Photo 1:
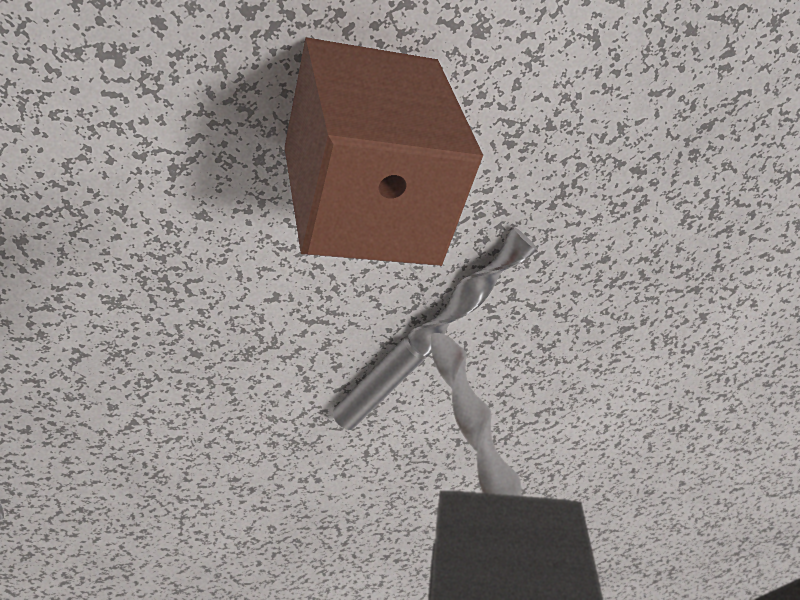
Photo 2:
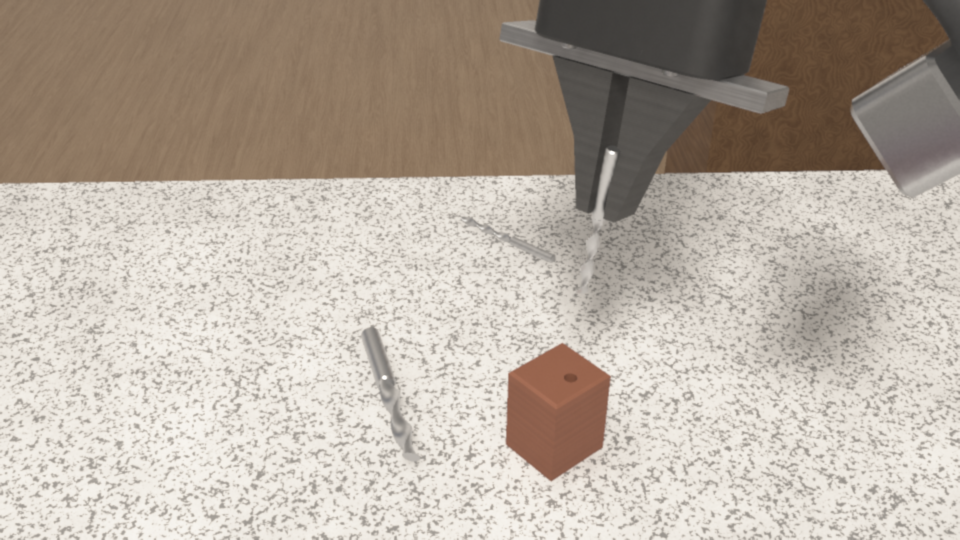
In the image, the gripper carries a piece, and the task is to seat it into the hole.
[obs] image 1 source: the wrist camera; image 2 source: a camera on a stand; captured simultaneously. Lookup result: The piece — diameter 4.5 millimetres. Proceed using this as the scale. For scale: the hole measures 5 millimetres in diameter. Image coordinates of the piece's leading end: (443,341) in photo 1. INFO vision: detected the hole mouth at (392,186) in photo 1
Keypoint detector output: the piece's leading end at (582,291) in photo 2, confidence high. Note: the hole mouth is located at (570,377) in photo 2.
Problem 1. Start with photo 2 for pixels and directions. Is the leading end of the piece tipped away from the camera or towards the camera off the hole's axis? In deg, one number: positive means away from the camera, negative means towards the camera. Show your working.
If it were straight, the piece would be seen about 54° from end-on
It's seen about 50° from end-on
Its rear end leans 54 - 50 = 4° towards the camera, so its leading end points away from the camera
=> 4
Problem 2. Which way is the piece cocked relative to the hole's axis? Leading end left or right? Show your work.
Leading end at (582,291)
50 mm back along its center line: (608,170)
If it were straight, that would be at (593,162)
The difference has a component of 16.0 px right
At about 3.23 px/mm, that's 16.0 / 3.23 = 5.0 mm
Its rear end leans asin(5.0 / 50) = 6° that way, so its leading end points left
=> Left
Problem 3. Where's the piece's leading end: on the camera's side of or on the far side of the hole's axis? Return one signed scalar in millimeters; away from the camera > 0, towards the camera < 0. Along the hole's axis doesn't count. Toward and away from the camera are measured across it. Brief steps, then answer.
Photo 2: leading end at (582,291), hole at (570,377)
Photo 1: leading end at (443,341), hole at (392,186)
Let g be the gap along the axis, d the offset away from photo 2's camera, and s the offset to the right in photo 2
s ≈ 1.5 mm
In photo 2 it looks 29.5 mm out along the axis: 0.76 g + 0.65 d = 29.5
In photo 1 it looks 0.4 mm across the axis (right is positive): -0.97 d - 0.23 s = 0.4
Solving: g = 39.5 mm, d = -0.8 mm
=> -0.8
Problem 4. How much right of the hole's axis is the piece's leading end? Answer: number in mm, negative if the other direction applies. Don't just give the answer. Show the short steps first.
Leading end at (582,291), hole at (570,377)
Gap along the axis ≈ 39.5 mm
Pushed straight in, it lands at (574,379)
Its miss has a component of 4.2 px right
Scale that way ≈ 2.77 px/mm
Offset = 4.2 / 2.77 = 1.5 mm
=> 1.5
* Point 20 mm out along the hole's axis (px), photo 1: (415,260)
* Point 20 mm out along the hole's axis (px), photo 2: (574,334)
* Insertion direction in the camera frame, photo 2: [-0.01, 0.82, 0.57]
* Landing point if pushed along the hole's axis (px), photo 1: (392,178)
